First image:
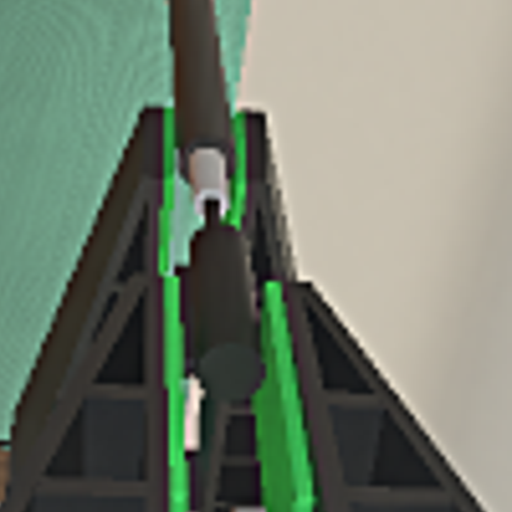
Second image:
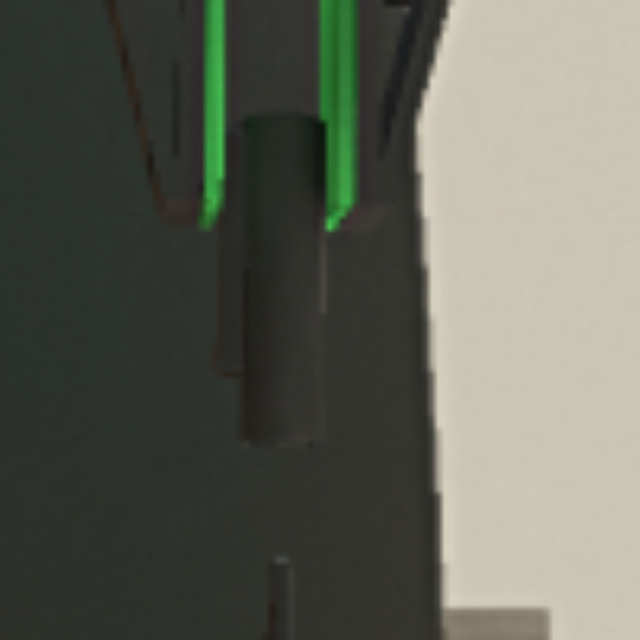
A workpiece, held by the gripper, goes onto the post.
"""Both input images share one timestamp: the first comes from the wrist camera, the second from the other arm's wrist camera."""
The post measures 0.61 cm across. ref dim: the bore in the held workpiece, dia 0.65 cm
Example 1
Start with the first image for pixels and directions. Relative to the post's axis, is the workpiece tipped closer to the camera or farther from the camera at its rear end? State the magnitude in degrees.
3° closer
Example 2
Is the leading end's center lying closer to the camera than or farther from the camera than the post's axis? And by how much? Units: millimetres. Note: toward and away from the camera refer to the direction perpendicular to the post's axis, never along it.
4 mm closer
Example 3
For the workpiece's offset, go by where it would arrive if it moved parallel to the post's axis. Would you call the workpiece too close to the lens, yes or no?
Yes
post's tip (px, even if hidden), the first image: x=213, y=234
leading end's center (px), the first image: x=218, y=247
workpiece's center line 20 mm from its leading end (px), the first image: x=225, y=318
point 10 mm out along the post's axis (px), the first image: x=216, y=268
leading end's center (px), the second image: x=281, y=443
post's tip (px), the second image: x=283, y=558
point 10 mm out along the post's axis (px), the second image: x=285, y=456
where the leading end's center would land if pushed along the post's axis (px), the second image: x=278, y=556
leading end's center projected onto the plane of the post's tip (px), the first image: x=214, y=209
